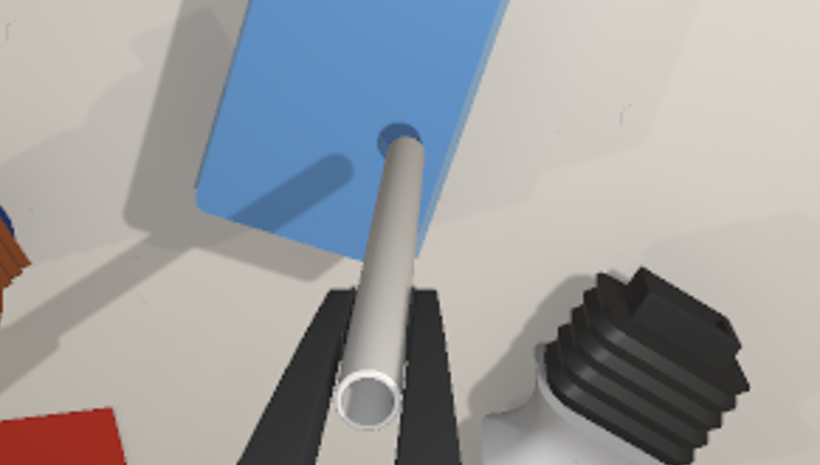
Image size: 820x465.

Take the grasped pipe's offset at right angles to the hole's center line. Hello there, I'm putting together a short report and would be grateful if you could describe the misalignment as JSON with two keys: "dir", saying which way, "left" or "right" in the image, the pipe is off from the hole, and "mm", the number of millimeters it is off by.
{"dir": "right", "mm": 2.2}
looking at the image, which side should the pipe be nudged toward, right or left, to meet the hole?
left
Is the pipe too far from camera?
No
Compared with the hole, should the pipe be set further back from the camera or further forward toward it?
Further back
